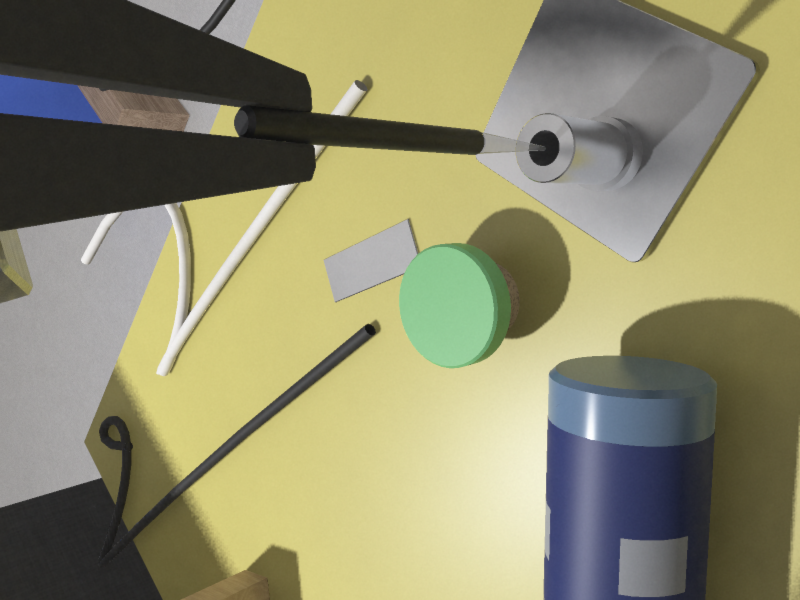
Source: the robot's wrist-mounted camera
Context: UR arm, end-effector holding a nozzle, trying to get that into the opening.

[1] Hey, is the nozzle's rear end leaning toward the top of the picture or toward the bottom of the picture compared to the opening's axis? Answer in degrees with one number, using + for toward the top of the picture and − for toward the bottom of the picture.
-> 0
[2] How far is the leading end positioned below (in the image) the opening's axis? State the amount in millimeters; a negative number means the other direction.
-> +0.1
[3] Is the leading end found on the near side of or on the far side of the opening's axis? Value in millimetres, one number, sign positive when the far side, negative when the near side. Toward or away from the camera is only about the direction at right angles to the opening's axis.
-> -0.8
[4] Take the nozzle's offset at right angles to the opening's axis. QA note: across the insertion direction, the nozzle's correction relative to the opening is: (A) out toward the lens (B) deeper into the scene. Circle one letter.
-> B
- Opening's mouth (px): (543,148)
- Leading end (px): (543,148)
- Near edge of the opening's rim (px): (559,149)
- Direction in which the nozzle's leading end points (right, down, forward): [0.66, -0.11, 0.74]
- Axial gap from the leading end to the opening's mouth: 1.4 mm
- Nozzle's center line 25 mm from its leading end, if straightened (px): (495,143)
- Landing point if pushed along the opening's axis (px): (546,148)
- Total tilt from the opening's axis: 0°
